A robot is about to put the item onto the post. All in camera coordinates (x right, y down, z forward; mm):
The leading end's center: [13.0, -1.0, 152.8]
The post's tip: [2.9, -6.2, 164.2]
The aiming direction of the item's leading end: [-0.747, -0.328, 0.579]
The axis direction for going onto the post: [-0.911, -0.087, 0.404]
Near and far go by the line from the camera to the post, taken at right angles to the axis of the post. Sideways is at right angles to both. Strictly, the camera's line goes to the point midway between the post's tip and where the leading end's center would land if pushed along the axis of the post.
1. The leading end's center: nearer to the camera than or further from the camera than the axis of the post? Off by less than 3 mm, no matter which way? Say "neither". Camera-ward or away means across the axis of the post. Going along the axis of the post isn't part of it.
Nearer
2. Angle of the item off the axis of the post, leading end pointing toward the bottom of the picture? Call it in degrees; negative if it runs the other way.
-14
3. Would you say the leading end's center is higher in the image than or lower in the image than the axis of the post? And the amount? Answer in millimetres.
Lower, 4.1 mm
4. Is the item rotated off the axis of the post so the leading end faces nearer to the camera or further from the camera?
Further
